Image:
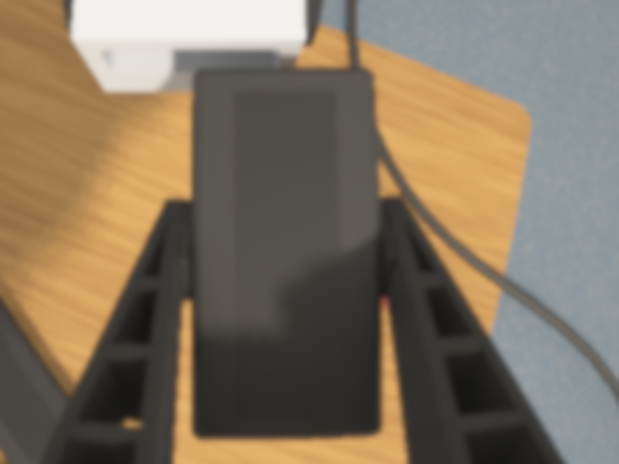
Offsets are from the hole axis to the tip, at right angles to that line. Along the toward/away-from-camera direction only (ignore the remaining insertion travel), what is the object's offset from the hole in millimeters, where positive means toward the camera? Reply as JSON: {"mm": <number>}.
{"mm": 3.4}
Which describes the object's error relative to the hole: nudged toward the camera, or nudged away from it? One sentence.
It's nudged toward the camera.
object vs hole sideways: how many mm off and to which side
19.0 mm, right
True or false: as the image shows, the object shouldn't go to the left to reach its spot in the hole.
False
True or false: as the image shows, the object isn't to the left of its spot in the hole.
True
